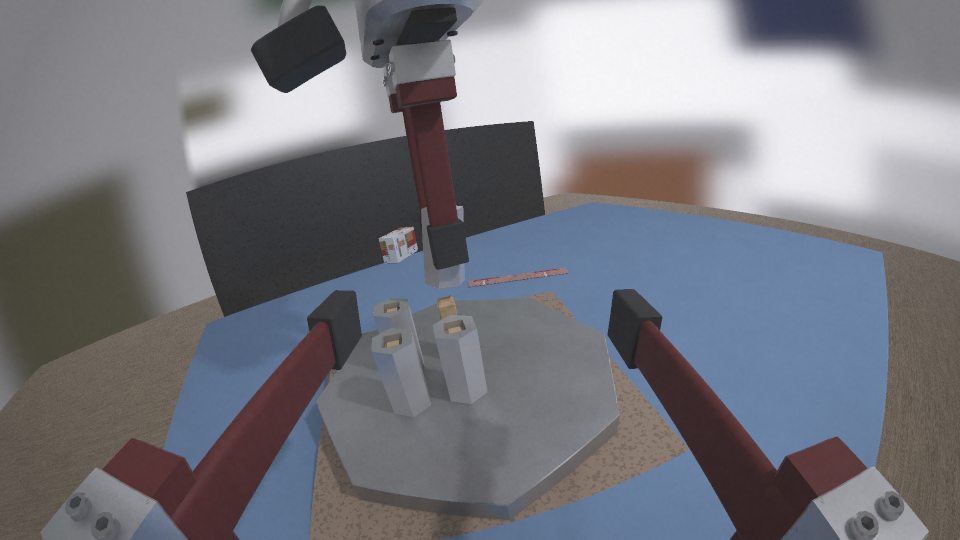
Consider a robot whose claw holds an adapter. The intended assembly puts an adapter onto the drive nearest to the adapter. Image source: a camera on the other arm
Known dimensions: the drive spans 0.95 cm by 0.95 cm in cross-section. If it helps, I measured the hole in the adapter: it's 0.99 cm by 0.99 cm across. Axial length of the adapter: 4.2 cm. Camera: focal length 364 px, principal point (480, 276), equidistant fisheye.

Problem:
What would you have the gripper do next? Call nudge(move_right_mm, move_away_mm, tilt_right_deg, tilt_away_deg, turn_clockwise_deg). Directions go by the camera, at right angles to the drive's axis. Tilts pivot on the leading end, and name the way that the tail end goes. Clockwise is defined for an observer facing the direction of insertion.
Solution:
nudge(-1.9, -4.4, -8, -6, -24)
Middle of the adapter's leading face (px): (445, 282)
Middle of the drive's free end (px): (445, 299)
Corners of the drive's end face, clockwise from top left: (437, 297), (450, 294), (453, 301), (439, 304)
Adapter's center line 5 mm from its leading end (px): (444, 273)
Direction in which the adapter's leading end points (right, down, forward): [0.01, 0.95, 0.31]
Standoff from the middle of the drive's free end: 8.4 mm
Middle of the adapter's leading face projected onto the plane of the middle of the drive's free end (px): (447, 295)
